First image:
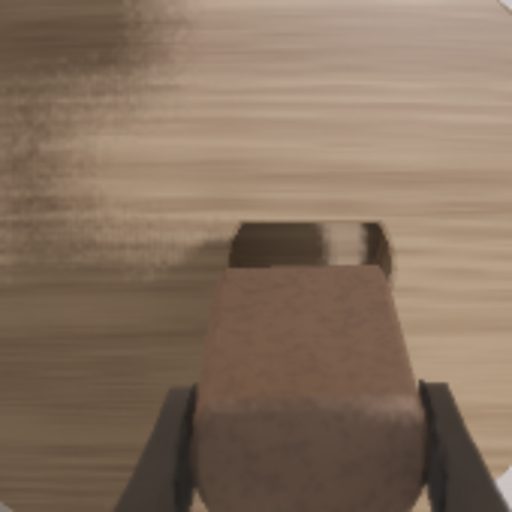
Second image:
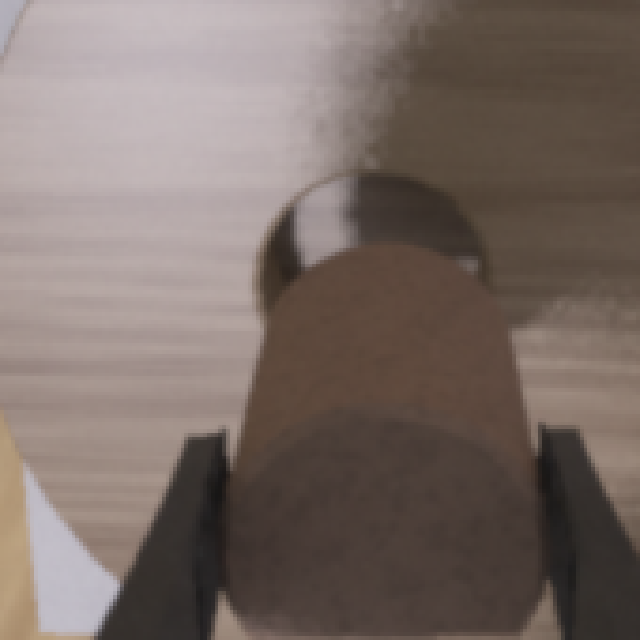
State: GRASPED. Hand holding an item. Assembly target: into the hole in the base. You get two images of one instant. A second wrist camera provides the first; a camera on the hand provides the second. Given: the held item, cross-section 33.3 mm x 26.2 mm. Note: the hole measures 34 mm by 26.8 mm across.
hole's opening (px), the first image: (310, 269)
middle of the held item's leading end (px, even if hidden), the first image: (302, 313)
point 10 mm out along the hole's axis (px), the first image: (312, 286)
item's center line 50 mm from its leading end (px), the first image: (310, 446)
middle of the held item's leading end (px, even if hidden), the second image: (386, 361)
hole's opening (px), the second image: (373, 287)
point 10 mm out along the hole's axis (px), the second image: (371, 308)
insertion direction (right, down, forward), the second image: [0.04, -0.39, 0.92]
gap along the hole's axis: 27.4 mm
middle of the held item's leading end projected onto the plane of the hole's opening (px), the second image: (389, 295)
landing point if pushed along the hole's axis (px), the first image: (298, 263)
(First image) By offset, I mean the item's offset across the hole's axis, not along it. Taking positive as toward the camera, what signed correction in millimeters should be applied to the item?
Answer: -1.6 mm
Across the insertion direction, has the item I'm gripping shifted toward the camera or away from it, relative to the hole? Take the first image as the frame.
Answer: It has shifted toward the camera.
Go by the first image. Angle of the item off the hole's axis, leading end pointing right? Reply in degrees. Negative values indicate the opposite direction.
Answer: 1
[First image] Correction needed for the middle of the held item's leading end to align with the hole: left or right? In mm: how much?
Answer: right, 2.2 mm
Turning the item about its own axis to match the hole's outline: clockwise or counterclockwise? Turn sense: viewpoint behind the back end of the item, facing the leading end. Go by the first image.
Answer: clockwise
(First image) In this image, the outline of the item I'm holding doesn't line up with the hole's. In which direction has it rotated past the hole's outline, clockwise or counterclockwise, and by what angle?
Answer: Counterclockwise, 2°.
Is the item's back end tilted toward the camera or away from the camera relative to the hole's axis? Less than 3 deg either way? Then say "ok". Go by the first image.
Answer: ok
